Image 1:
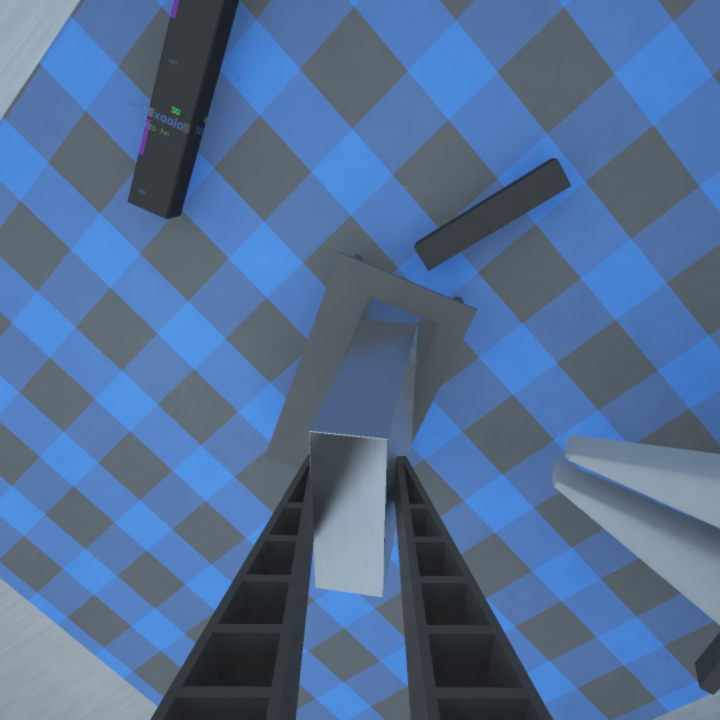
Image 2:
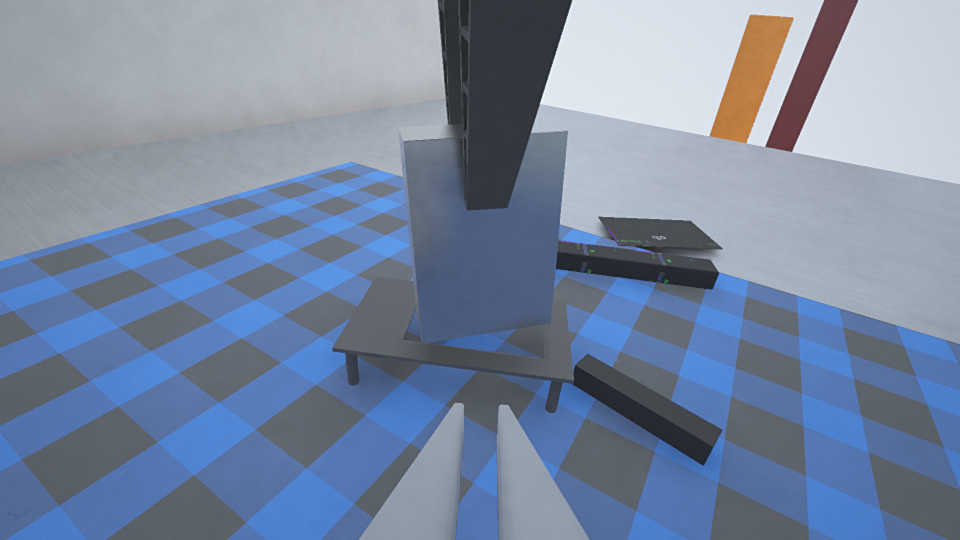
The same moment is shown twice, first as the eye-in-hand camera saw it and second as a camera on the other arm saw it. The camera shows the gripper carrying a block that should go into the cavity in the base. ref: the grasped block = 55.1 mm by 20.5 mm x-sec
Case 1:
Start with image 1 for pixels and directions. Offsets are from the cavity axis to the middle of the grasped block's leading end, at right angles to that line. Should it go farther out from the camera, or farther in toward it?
Farther out from the camera, 2 mm.
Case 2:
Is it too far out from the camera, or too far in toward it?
Too far in toward the camera, 2 mm.
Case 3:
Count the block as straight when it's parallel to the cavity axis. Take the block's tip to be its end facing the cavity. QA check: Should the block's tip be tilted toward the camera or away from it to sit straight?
The tip should be tilted 5° away from the camera.
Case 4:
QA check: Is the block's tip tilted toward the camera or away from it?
The tip is tilted 5° toward the camera.
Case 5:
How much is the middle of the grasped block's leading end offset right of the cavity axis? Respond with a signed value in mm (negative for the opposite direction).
6
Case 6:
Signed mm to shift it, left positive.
6 mm
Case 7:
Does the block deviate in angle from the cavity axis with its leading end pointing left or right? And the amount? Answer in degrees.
right, 1°
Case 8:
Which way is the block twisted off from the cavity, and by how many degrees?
Counterclockwise, 20°
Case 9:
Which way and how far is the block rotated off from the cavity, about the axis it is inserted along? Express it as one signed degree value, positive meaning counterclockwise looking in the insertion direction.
+20°
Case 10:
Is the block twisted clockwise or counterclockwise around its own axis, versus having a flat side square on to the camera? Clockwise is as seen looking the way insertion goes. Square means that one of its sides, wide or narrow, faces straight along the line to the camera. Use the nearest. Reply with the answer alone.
counterclockwise
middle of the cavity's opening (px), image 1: x=376, y=377
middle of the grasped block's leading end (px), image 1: x=388, y=385
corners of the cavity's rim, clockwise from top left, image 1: x=373, y=298, x=436, y=324, x=379, y=448, x=322, y=424
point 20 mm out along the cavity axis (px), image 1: x=370, y=396
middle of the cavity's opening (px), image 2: x=476, y=327
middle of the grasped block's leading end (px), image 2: x=482, y=319
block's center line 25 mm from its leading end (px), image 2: x=482, y=269
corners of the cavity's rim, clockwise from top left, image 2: x=417, y=302, x=543, y=318, x=544, y=356, x=402, y=337
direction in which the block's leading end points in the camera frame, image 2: [0.01, 0.87, 0.50]
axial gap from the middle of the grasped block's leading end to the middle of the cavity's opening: 9 mm
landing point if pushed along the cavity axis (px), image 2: x=480, y=336
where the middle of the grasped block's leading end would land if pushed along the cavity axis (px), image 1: x=391, y=377
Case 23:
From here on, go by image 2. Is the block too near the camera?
Yes
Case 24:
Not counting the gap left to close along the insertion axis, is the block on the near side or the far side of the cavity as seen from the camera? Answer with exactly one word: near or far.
near
